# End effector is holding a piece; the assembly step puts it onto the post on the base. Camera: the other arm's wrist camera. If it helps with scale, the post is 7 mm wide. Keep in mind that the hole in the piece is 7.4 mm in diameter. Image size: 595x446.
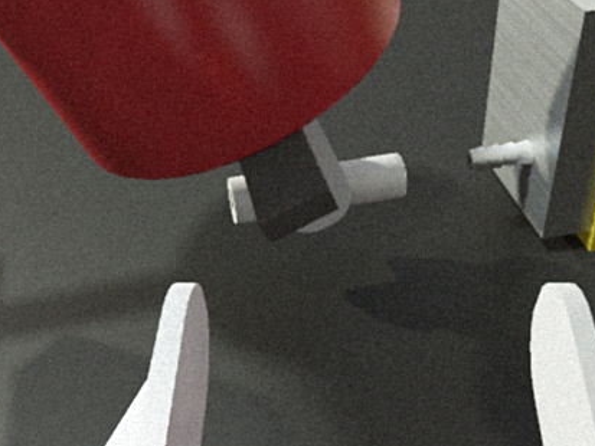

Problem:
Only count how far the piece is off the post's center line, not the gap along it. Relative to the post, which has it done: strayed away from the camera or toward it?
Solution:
away
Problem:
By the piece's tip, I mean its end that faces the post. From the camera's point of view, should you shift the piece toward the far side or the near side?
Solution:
The near side
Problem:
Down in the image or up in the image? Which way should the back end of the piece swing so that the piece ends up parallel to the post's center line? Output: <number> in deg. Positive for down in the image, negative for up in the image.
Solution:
-1
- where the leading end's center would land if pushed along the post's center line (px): (465, 166)
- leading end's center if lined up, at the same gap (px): (402, 169)
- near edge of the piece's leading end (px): (406, 174)
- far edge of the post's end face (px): (466, 160)
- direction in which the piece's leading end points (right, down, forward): [0.97, -0.16, 0.20]
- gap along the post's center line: 20 mm
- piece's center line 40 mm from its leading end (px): (262, 196)
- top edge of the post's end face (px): (468, 150)
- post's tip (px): (469, 160)
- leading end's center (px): (399, 175)
